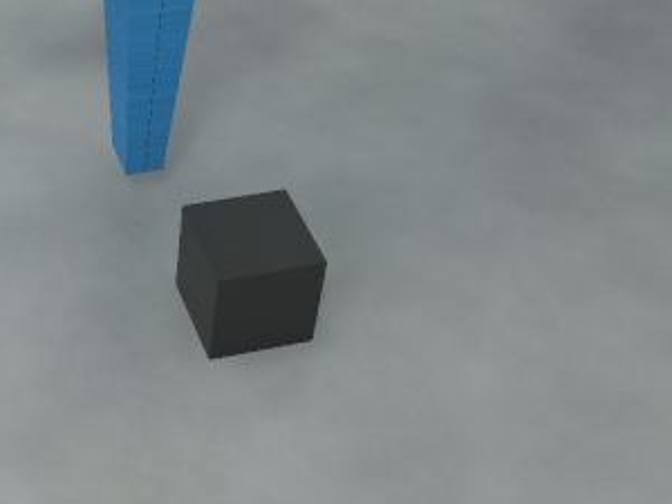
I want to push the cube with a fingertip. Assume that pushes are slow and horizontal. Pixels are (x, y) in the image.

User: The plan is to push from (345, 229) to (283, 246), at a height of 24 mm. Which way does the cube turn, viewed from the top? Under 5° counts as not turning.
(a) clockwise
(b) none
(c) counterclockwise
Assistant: b
